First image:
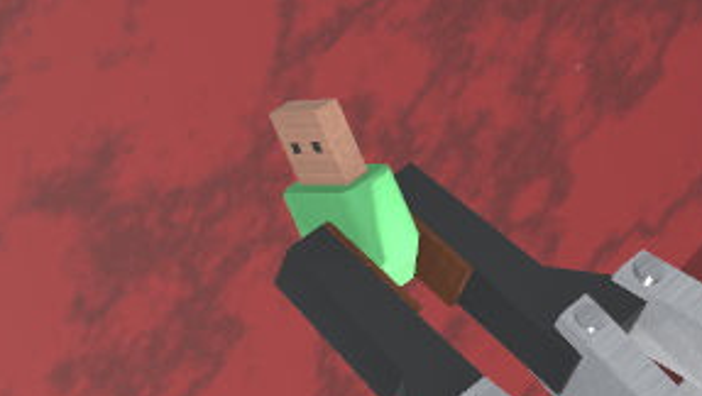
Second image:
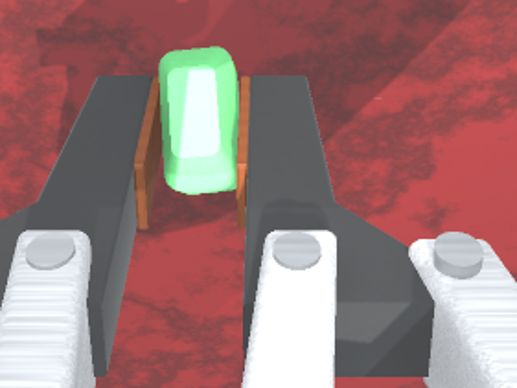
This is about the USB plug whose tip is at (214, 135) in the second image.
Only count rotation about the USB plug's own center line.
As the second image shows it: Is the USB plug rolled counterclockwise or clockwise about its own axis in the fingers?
Counterclockwise

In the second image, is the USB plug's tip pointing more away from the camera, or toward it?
Away

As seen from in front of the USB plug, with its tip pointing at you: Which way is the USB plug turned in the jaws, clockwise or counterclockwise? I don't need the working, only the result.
Clockwise
